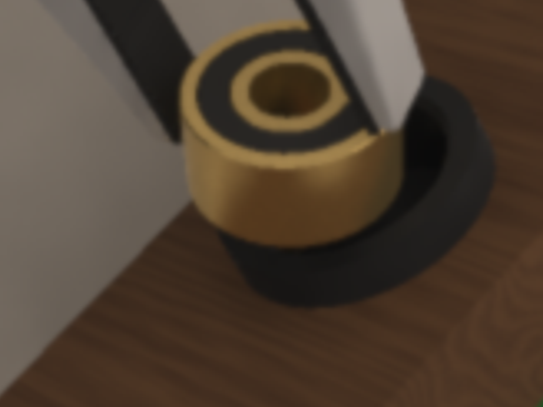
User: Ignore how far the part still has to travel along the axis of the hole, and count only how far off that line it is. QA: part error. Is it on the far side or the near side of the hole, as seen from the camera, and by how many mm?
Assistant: Near side, 4.5 mm
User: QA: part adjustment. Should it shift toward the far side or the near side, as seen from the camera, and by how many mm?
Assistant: Far side, 4.5 mm
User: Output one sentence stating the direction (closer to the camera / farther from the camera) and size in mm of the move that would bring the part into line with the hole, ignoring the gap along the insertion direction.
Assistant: Move it 4.5 mm farther from the camera.
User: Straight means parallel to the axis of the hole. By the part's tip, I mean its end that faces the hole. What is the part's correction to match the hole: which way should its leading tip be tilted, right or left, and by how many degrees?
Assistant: Right, 19.1 degrees
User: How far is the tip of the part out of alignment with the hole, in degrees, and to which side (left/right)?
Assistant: 19.1 degrees, left
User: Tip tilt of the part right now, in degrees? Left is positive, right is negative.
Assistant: +19.1°
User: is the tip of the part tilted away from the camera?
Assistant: yes
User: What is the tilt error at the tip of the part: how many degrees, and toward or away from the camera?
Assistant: 11.0° away from the camera
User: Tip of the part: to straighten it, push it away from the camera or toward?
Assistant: Toward
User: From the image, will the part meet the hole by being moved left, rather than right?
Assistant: No
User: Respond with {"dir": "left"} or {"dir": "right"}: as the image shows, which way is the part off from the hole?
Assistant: {"dir": "left"}
